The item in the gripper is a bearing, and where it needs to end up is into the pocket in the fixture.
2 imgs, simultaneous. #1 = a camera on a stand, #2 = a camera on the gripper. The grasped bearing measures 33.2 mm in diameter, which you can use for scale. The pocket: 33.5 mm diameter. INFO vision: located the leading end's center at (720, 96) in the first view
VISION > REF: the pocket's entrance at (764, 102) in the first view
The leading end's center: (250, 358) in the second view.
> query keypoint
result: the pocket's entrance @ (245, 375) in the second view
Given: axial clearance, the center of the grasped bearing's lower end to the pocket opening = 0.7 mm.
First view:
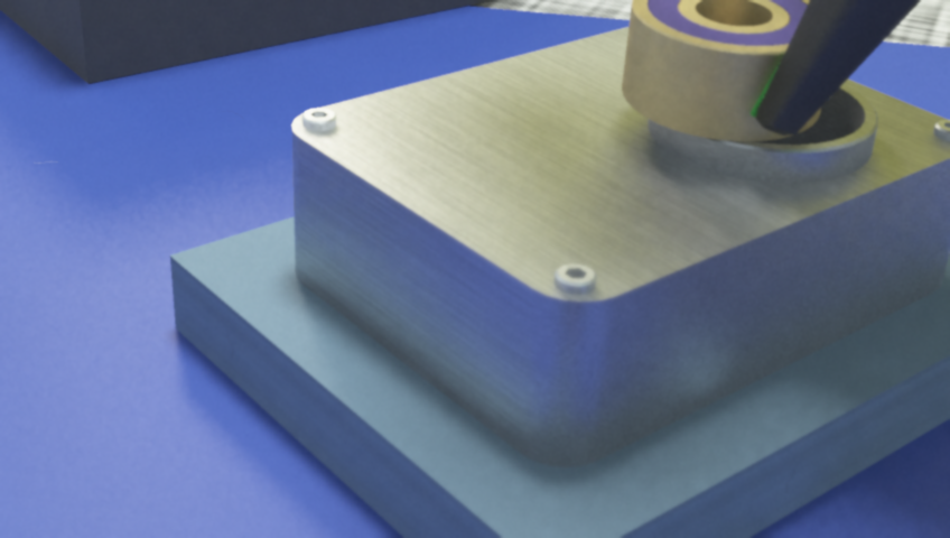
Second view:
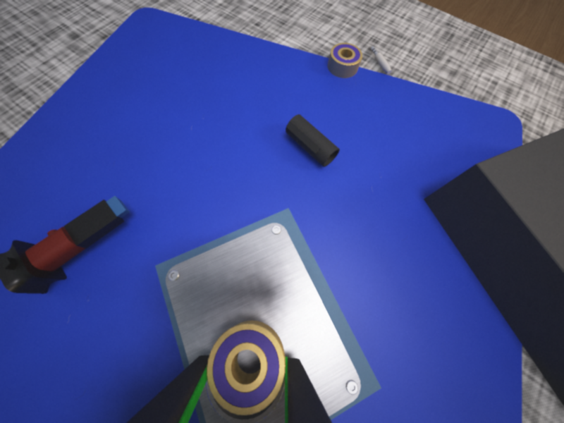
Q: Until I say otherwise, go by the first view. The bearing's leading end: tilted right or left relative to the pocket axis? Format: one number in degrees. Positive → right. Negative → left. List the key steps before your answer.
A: Leading end at (720, 96)
10 mm back along its center line: (729, 40)
If it were straight, that would be at (728, 40)
The difference has a component of 1.0 px right
At about 6.16 px/mm, that's 1.0 / 6.16 = 0.2 mm
Its tail end leans asin(0.2 / 10) = 1° that way, so its leading end points left
Answer: -1
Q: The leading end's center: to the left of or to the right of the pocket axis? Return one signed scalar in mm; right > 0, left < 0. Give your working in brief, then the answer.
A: Leading end at (720, 96), pocket at (764, 102)
Gap along the axis ≈ 0.7 mm
Pushed straight in, it lands at (719, 100)
Its miss has a component of 44.2 px left
Scale that way ≈ 6.03 px/mm
Offset = 44.2 / 6.03 = 7.3 mm
Answer: -7.3
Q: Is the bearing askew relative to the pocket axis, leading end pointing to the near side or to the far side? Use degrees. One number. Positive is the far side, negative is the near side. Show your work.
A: Leading end at (720, 96)
10 mm back along its center line: (729, 40)
If it were straight, that would be at (728, 40)
The difference has a component of 0.6 px to the near side
At about 2.12 px/mm, that's 0.6 / 2.12 = 0.3 mm
Its tail end leans asin(0.3 / 10) = 2° that way, so its leading end points to the far side
Answer: 2
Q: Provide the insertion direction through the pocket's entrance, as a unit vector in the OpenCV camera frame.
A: [-0.05, 0.86, 0.50]
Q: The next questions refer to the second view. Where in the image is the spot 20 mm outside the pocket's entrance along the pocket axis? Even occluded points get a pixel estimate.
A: (240, 391)
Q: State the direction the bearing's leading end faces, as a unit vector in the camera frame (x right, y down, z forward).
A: [0.00, 0.35, 0.94]
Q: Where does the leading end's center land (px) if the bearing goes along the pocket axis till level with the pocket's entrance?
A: (250, 358)
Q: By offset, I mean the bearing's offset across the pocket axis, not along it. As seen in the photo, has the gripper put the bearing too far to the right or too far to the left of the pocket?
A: It has put it too far to the right.
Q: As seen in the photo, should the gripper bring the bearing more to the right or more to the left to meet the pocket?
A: It should bring it more to the left.
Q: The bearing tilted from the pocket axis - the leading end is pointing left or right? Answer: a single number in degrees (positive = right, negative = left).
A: 2
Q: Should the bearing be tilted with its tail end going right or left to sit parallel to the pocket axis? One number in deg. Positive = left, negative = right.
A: -2
